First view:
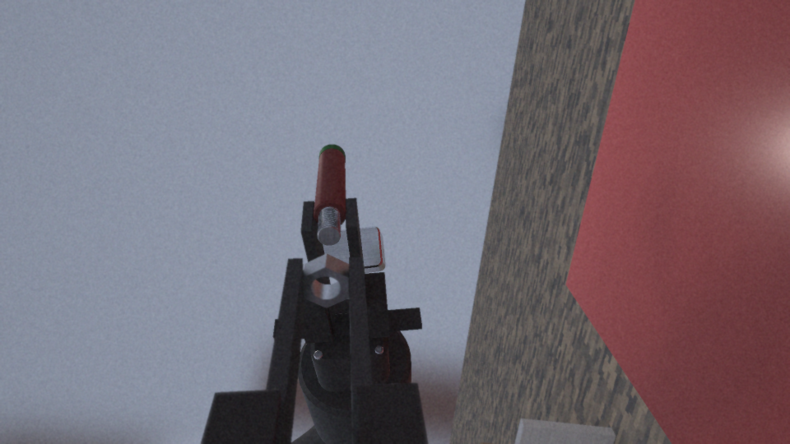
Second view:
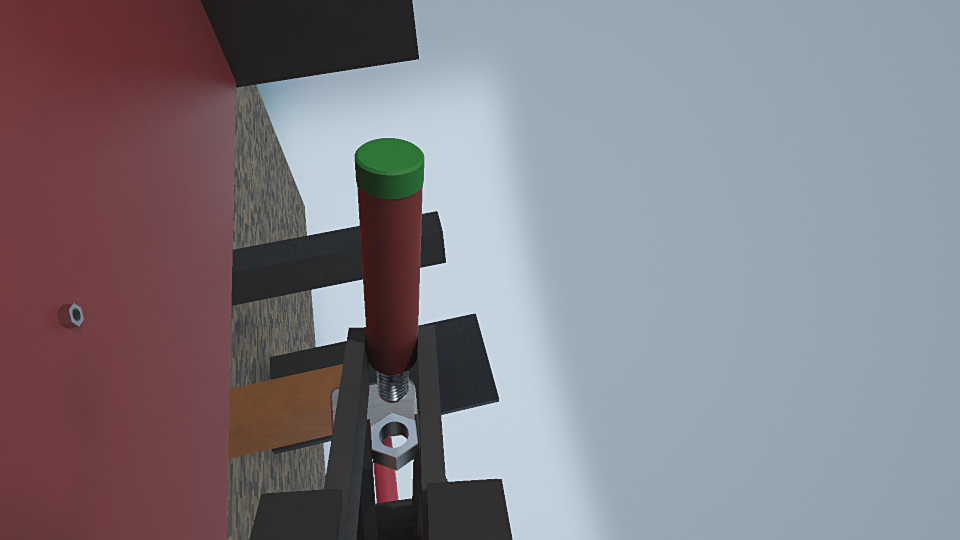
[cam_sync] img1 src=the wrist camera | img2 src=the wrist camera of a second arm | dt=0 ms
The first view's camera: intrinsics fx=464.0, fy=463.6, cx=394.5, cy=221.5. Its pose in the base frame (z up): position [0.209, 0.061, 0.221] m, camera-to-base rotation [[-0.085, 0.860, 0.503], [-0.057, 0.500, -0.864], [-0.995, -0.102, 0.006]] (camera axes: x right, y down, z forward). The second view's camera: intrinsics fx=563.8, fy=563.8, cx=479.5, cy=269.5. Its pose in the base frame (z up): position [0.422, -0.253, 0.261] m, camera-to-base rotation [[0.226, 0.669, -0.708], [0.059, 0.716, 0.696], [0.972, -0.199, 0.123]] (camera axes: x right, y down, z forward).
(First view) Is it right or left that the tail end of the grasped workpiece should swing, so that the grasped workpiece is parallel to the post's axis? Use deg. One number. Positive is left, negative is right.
-2.3
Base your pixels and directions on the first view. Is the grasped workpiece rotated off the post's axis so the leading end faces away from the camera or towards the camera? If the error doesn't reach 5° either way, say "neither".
neither
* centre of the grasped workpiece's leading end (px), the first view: (327, 273)
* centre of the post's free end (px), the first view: (329, 236)
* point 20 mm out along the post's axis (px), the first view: (327, 264)
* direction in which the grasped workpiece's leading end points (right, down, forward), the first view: [-0.06, -0.51, 0.86]
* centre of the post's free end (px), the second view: (393, 390)
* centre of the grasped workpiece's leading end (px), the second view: (393, 434)
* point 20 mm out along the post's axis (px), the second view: (393, 425)
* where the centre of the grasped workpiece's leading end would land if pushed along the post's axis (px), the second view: (393, 390)
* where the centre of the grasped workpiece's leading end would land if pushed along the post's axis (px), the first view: (329, 236)
